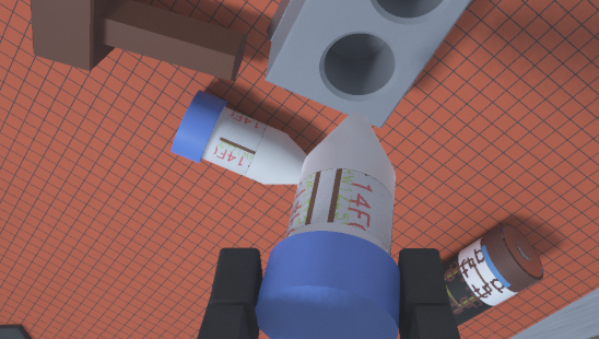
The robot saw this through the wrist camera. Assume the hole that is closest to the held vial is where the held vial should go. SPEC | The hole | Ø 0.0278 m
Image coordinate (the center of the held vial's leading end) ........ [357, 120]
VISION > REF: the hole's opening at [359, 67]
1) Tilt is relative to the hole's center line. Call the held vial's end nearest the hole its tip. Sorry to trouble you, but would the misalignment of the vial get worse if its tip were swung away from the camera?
No

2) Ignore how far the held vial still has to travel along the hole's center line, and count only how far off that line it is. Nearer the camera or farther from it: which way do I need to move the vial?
Farther from it.

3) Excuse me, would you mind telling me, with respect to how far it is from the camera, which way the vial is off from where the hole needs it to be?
Too near the camera

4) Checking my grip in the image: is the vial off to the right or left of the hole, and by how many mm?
Left, 2.6 mm

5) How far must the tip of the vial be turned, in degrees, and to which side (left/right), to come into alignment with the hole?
9 degrees, left
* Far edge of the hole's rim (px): [362, 97]
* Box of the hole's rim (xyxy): [324, 35, 395, 97]
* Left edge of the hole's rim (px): [324, 71]
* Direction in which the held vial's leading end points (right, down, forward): [0.13, -0.66, 0.74]
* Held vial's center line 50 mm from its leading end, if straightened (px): [366, 240]
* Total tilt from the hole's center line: 10°
